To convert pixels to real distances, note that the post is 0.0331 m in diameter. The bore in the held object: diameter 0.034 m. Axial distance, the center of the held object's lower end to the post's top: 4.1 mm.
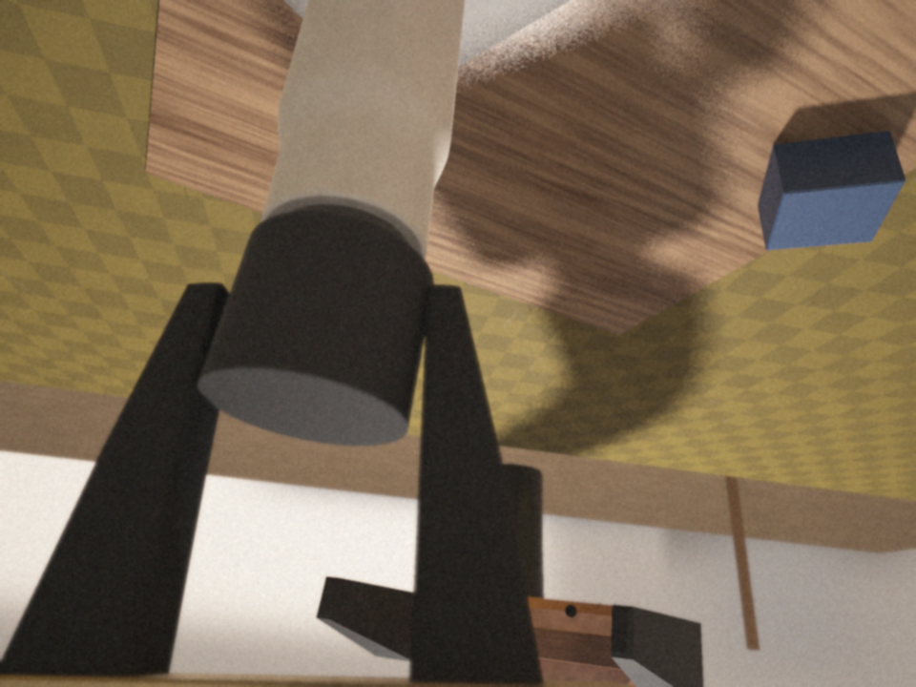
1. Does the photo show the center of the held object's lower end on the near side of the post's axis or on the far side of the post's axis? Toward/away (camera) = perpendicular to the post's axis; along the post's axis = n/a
far side
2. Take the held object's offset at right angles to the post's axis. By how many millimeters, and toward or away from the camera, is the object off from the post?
2 mm away from the camera.
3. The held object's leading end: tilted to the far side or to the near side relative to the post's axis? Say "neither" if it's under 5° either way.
neither
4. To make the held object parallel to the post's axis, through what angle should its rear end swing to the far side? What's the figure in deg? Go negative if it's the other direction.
-1
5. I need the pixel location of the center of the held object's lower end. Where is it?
x=342, y=269
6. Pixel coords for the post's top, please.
x=344, y=248
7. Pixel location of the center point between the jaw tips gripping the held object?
x=329, y=296
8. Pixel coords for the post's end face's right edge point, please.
x=421, y=264
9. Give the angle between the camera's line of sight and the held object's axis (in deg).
59°
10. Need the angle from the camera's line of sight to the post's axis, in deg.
56°
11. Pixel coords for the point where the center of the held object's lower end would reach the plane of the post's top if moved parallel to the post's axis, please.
x=345, y=252
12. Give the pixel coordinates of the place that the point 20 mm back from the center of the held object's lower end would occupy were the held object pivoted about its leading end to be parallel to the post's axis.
x=325, y=360
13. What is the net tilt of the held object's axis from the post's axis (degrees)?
4°
